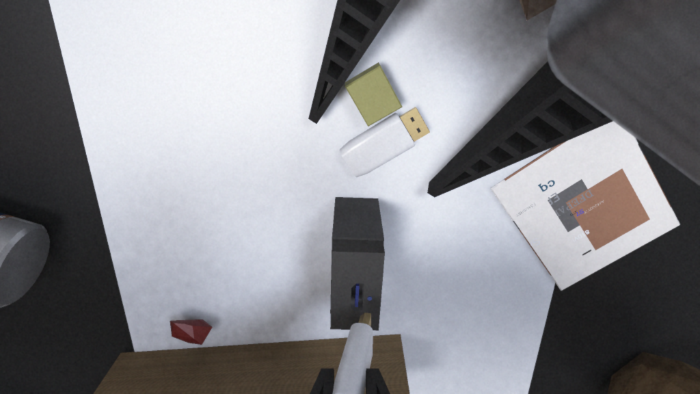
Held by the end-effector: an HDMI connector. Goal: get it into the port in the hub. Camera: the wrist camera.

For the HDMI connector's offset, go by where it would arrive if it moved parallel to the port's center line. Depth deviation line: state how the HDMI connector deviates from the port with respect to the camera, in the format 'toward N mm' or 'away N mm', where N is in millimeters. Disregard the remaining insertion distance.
away 6.2 mm

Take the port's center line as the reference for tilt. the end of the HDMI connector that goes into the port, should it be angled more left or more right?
left

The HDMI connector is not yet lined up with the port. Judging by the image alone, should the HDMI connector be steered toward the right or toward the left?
Toward the left

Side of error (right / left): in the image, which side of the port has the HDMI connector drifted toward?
Right
